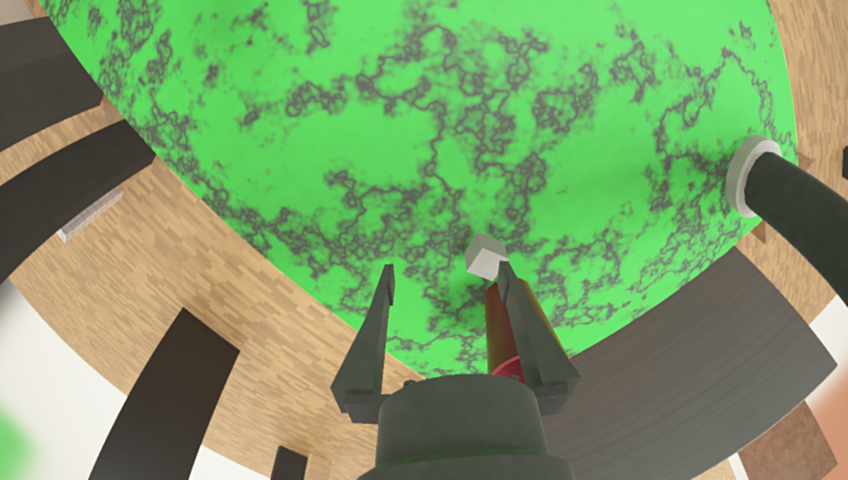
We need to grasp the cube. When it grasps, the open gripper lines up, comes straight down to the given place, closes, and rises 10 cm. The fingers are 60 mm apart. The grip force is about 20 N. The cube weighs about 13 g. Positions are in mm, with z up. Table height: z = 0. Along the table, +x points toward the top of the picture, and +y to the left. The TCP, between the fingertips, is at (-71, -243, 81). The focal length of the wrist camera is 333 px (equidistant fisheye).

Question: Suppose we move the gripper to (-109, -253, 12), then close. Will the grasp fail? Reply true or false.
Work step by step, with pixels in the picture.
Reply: Open fingertips: (416, 258) and (489, 256)
Their height above the table: 12 mm
Way in: a finger hits the cube at (495, 257).
Answer: true

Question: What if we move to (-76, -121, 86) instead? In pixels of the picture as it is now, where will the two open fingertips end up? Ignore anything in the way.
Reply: (214, 280) and (293, 282)

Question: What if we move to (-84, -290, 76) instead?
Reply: (474, 284) and (564, 280)
